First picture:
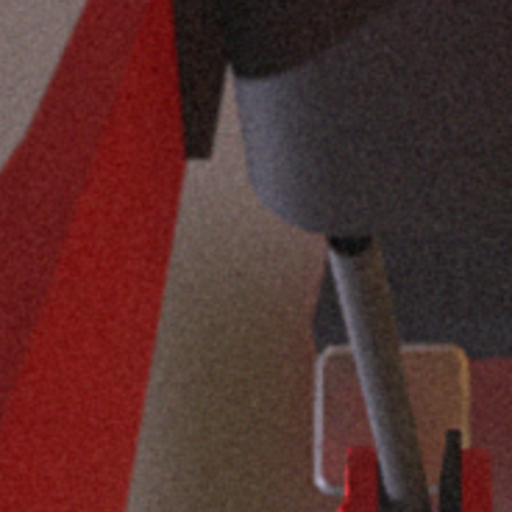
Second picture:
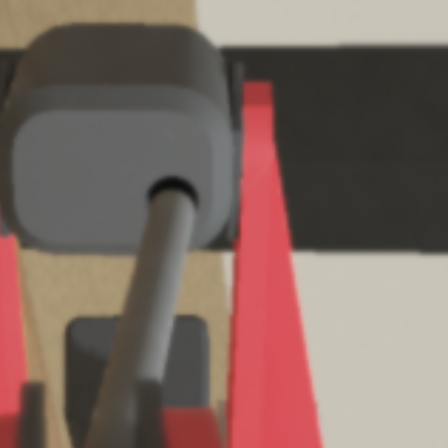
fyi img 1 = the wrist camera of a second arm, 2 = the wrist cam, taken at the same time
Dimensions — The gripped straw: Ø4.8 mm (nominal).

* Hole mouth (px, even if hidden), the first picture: (338, 163)
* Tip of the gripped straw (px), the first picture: (351, 235)
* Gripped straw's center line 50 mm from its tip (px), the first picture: (401, 460)
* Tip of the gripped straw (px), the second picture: (172, 211)
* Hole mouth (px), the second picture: (172, 201)
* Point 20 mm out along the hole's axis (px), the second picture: (171, 260)
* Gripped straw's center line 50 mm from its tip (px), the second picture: (122, 420)
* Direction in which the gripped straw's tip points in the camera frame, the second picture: [0.11, -0.38, 0.92]
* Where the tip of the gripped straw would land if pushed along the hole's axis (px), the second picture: (172, 149)
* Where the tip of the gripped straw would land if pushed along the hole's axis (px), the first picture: (339, 96)
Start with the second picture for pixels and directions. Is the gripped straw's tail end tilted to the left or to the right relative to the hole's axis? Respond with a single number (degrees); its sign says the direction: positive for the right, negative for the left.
-4.2
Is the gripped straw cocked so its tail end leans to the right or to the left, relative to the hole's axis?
Left
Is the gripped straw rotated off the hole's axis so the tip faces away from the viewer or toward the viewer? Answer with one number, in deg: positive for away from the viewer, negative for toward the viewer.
-0.2
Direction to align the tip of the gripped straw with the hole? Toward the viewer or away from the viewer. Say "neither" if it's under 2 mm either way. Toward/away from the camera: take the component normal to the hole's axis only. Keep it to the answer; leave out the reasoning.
Away
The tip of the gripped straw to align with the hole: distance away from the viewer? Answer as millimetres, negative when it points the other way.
6.6
